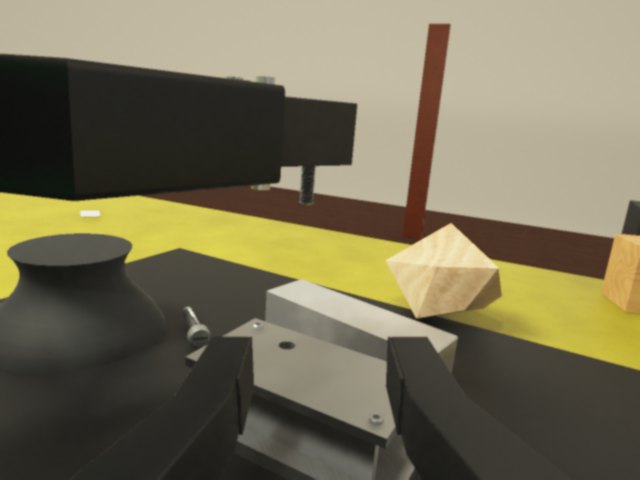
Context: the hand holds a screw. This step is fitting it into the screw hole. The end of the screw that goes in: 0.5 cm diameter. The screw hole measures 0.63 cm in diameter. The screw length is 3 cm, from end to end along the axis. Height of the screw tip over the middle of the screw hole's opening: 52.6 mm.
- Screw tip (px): [306, 202]
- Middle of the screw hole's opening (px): [287, 345]
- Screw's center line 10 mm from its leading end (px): [308, 172]
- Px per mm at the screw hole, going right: 2.8
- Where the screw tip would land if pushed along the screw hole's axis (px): [296, 346]
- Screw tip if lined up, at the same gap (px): [296, 201]
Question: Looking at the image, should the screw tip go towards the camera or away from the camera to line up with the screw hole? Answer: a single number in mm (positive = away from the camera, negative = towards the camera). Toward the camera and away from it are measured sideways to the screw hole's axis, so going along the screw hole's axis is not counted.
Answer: 0
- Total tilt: 0°
